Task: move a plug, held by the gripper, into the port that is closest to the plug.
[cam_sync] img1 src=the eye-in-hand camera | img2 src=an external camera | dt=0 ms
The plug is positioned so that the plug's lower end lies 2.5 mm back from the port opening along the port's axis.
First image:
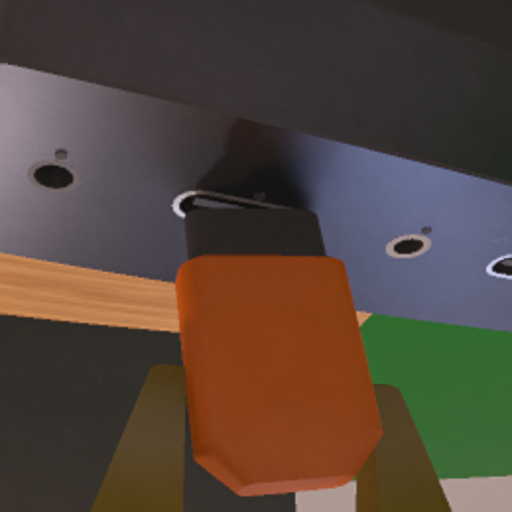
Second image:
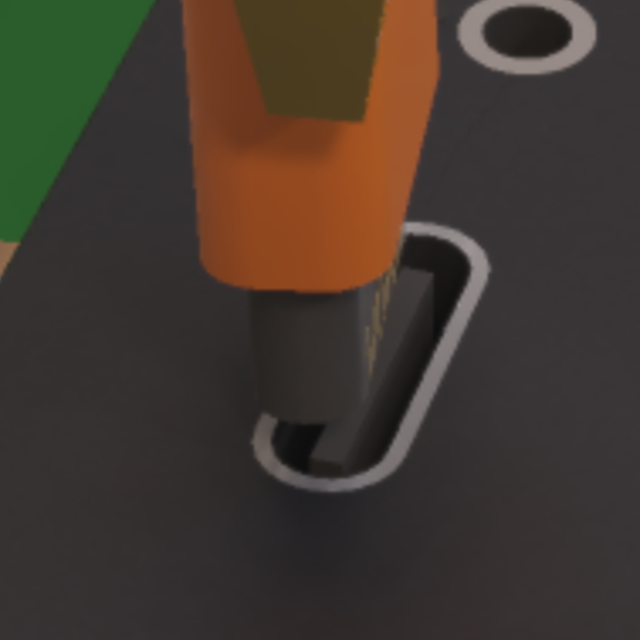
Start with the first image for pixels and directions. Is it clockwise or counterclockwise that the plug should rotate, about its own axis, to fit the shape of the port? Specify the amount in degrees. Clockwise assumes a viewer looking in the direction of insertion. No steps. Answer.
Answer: 9° clockwise
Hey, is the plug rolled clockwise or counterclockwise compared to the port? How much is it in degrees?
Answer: 9° counterclockwise
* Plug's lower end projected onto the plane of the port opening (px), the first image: (251, 207)
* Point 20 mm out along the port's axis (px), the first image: (249, 317)
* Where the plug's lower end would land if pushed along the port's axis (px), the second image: (331, 346)
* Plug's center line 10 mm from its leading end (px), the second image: (323, 179)
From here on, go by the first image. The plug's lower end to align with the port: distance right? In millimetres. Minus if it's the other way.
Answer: -1.1
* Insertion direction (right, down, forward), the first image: [-0.06, -0.82, 0.56]
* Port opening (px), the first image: (245, 214)
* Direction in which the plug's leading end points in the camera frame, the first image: [-0.15, -0.80, 0.58]
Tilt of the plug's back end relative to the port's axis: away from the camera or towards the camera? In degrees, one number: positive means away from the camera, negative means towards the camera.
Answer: -1
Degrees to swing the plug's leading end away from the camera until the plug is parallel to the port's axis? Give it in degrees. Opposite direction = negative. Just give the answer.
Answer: -1
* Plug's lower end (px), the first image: (251, 219)
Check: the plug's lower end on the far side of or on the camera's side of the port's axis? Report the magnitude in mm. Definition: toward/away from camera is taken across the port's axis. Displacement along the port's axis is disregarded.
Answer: 2.4 mm to the camera's side
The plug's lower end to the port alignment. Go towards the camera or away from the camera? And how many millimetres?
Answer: 2.4 mm away
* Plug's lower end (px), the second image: (331, 315)
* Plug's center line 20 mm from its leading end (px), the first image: (268, 322)
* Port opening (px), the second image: (372, 354)
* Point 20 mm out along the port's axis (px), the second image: (369, 99)
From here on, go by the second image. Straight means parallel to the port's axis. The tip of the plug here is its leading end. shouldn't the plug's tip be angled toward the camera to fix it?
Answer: no
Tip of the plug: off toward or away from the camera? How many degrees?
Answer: Toward, 5°
